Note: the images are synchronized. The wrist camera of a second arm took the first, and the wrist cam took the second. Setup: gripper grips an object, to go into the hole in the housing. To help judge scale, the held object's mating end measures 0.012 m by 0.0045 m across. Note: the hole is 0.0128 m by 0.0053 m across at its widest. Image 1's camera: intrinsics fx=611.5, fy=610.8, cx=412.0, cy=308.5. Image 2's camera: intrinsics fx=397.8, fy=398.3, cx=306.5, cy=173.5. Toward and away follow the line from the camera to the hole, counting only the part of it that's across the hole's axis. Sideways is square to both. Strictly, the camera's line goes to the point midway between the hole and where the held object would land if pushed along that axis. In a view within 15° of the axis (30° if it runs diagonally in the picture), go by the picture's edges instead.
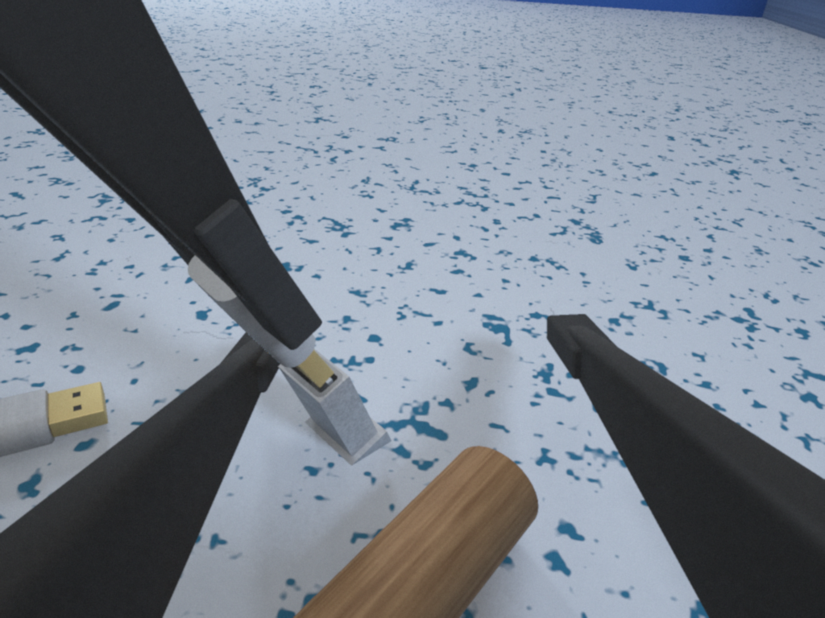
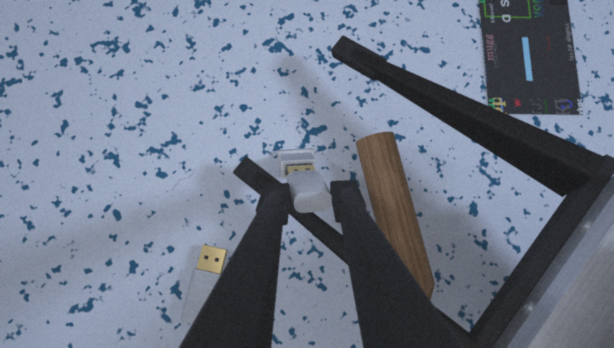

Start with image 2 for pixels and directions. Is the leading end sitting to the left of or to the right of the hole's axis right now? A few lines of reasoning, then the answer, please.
Leading end at (300, 170), hole at (298, 169)
Gap along the axis ≈ 2.6 mm
Pushed straight in, it lands at (300, 169)
Its miss has a component of 1.5 px right
Scale that way ≈ 2.12 px/mm
Offset = 1.5 / 2.12 = 0.7 mm
Final answer: Right

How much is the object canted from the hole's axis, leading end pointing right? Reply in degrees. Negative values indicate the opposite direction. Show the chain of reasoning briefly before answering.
Leading end at (300, 170)
30 mm back along its center line: (310, 195)
If it were straight, that would be at (304, 183)
The difference has a component of 6.0 px right
At about 2.54 px/mm, that's 6.0 / 2.54 = 2.4 mm
Its back end leans asin(2.4 / 30) = 5° that way, so its leading end points left
Final answer: -5

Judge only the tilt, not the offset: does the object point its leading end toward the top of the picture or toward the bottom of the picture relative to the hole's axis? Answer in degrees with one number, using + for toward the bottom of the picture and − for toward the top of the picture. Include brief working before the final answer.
Leading end at (300, 170)
30 mm back along its center line: (310, 195)
If it were straight, that would be at (304, 183)
The difference has a component of 11.8 px toward the bottom of the picture
At about 2.48 px/mm, that's 11.8 / 2.48 = 4.8 mm
Its back end leans asin(4.8 / 30) = 9° that way, so its leading end points toward the top of the picture
Final answer: -9
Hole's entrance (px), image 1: (312, 371)
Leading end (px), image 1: (310, 365)
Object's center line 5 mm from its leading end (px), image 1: (300, 355)
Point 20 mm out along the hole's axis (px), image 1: (278, 312)
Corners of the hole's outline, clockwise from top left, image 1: (287, 365), (305, 350), (339, 377), (320, 393)
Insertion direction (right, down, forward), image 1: [0.22, 0.66, 0.72]
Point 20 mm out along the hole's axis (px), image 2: (300, 177)
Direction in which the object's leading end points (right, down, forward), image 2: [-0.15, -0.34, 0.93]
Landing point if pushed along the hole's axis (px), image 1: (314, 372)
